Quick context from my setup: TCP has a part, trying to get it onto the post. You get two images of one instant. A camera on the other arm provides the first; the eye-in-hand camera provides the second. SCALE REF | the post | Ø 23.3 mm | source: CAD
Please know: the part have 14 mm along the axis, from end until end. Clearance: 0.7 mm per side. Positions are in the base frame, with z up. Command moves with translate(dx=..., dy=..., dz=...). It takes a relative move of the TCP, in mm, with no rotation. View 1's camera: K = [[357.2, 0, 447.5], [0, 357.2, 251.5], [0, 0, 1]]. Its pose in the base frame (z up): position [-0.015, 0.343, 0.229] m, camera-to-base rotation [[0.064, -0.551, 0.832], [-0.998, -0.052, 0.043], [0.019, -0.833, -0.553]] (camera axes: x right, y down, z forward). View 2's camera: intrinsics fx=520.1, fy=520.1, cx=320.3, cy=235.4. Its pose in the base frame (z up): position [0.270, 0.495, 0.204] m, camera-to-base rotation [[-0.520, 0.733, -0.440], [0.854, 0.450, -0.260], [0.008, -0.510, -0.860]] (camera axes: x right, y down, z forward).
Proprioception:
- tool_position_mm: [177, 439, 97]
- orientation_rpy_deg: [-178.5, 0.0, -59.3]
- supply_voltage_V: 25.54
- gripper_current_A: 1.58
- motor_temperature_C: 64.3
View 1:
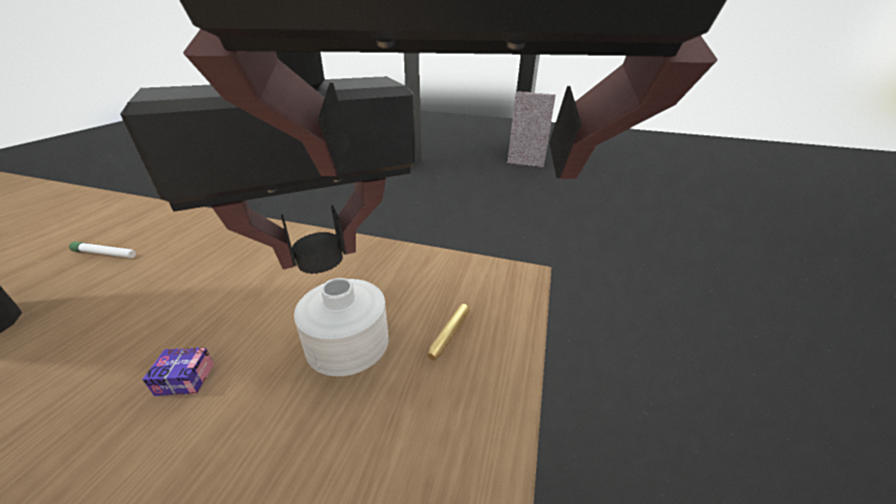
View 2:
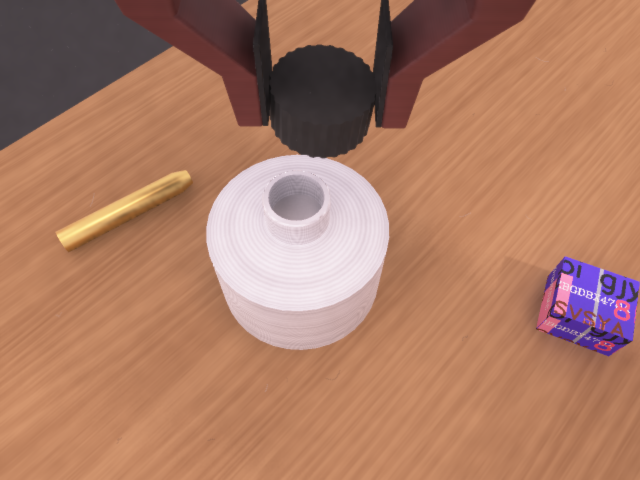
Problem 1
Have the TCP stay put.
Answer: translate(dx=0, dy=0, dz=0)
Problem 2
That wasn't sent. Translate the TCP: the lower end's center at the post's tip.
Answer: translate(dx=10, dy=-3, dz=-31)
